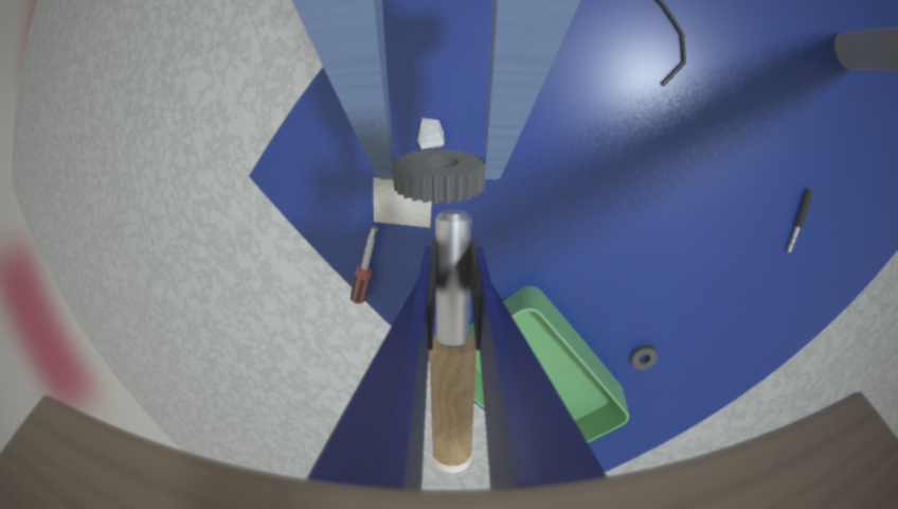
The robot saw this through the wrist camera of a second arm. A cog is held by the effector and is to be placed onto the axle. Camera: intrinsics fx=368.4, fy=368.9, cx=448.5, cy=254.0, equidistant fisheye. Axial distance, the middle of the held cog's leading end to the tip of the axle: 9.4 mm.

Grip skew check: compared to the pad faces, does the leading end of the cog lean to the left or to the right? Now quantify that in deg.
0°
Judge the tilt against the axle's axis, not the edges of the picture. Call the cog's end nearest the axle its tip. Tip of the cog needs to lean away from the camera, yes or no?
No
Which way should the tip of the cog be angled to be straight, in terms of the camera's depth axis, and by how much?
Toward the camera, 14°
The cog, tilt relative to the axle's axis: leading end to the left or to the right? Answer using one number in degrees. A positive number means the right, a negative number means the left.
0
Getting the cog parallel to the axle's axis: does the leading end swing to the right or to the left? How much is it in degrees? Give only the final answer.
0°
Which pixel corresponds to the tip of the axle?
(453, 211)
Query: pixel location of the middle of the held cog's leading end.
(438, 185)
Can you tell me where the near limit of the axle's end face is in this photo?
(453, 214)
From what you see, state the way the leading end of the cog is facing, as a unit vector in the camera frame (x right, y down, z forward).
[-0.01, 0.85, 0.53]
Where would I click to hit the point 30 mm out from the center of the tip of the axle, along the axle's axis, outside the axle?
(453, 124)
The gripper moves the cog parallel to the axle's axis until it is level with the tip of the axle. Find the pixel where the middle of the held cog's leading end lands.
(439, 212)
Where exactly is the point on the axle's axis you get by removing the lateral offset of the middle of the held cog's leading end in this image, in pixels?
(453, 185)
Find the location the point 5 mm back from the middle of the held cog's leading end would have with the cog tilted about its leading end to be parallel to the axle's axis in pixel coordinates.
(438, 170)
